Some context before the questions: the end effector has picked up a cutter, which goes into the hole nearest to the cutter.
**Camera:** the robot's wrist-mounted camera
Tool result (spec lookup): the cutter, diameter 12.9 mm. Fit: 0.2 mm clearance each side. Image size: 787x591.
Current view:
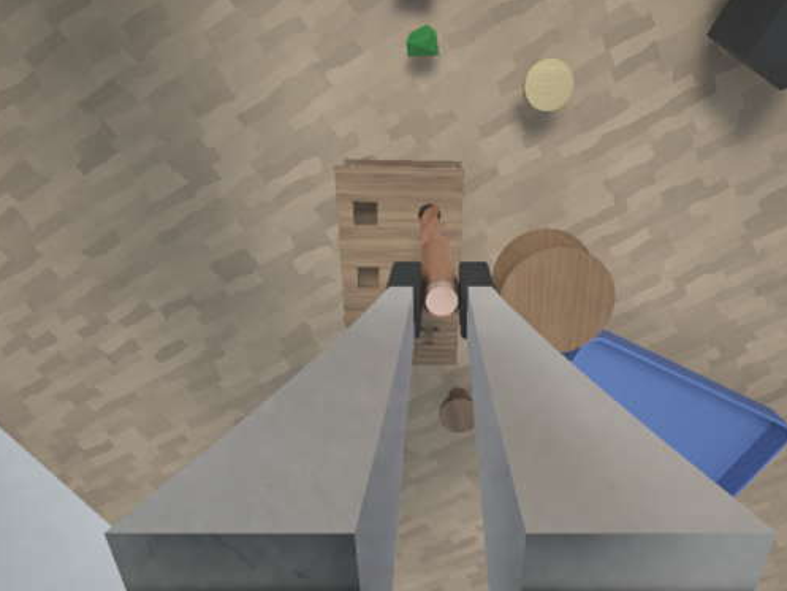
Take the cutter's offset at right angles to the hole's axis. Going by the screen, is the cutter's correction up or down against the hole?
The correction is down on the screen.
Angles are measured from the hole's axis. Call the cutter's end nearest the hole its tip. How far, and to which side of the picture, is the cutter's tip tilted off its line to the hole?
2.6° to the left
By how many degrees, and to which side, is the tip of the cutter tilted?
2.6° to the left
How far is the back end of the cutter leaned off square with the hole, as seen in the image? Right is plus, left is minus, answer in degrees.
2.6°
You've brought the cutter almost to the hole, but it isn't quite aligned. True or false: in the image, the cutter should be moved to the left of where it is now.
True
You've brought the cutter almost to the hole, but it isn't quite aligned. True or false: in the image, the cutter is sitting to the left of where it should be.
False
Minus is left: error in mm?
1 mm
